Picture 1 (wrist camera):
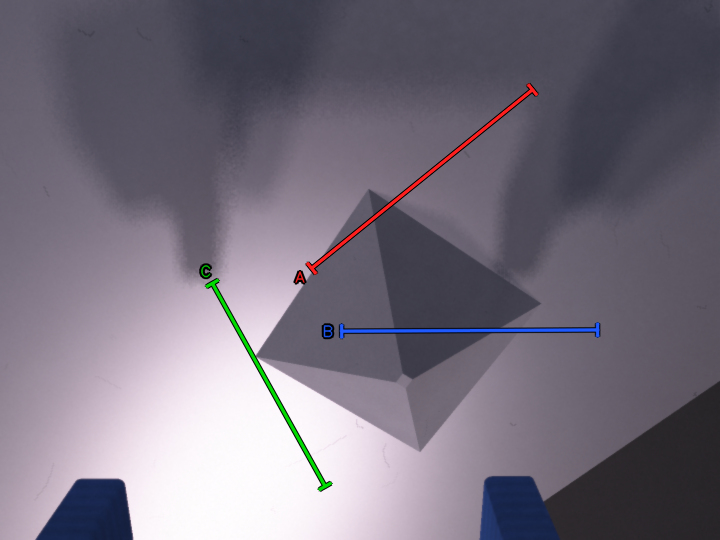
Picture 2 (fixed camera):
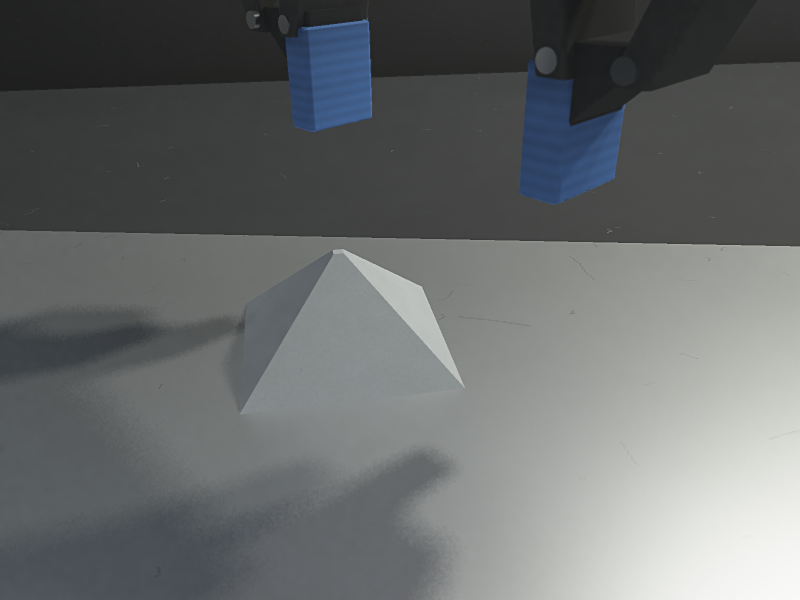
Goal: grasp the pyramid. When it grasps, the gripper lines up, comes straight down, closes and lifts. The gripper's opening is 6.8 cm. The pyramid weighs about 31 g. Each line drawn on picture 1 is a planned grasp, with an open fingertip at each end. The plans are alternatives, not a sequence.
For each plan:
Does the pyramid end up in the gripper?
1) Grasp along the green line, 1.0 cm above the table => No.
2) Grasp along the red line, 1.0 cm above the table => No.
